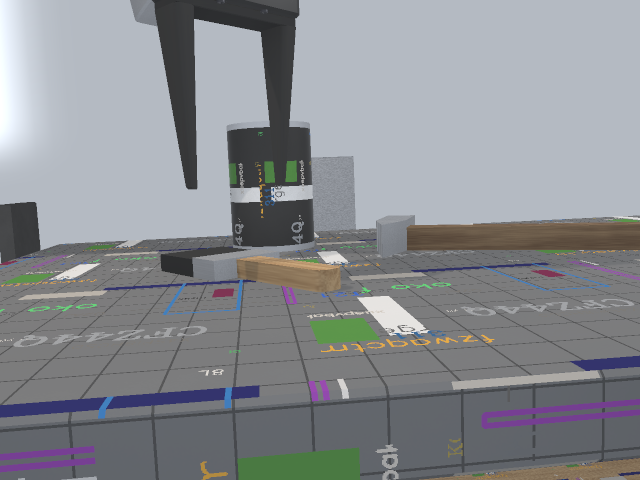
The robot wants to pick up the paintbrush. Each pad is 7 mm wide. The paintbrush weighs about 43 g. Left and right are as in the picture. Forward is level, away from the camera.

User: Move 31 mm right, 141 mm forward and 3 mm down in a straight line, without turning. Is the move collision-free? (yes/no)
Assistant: no
